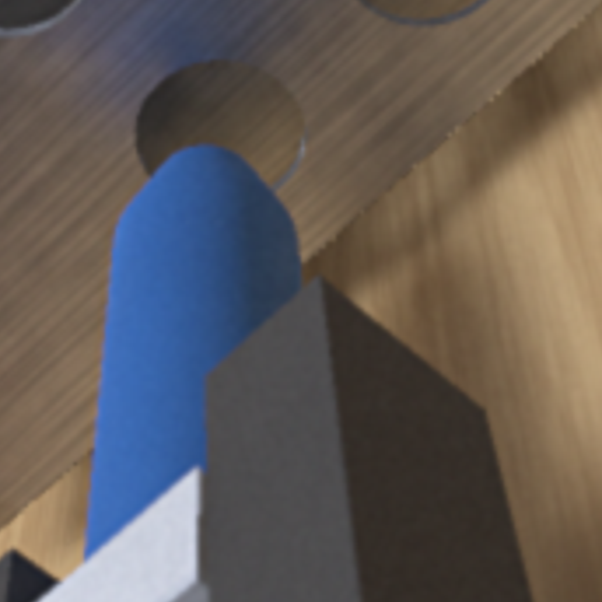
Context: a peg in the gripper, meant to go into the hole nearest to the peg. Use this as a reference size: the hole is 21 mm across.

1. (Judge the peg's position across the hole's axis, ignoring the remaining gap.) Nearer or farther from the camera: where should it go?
nearer
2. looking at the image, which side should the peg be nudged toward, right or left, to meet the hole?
right
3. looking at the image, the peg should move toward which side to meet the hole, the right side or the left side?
the right side
